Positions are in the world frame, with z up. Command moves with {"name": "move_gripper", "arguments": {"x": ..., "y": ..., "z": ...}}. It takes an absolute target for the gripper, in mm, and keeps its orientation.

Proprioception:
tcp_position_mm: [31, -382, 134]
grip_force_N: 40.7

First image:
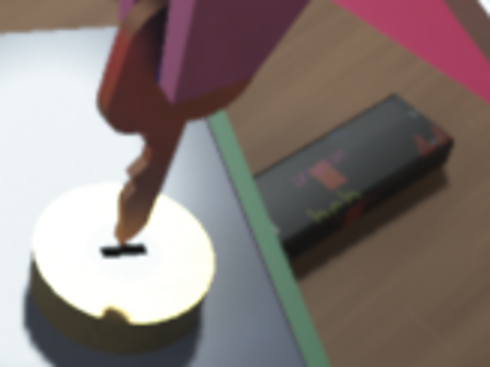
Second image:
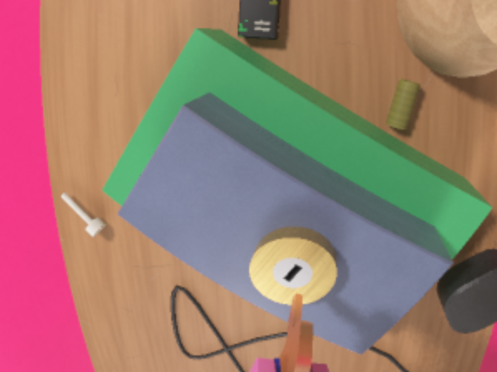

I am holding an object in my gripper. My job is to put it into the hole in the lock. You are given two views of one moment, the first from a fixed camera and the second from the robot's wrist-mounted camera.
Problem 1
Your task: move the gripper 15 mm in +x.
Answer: {"name": "move_gripper", "arguments": {"x": 46, "y": -382, "z": 134}}

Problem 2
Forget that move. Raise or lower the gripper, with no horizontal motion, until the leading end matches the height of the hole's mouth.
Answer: {"name": "move_gripper", "arguments": {"x": 31, "y": -382, "z": 125}}
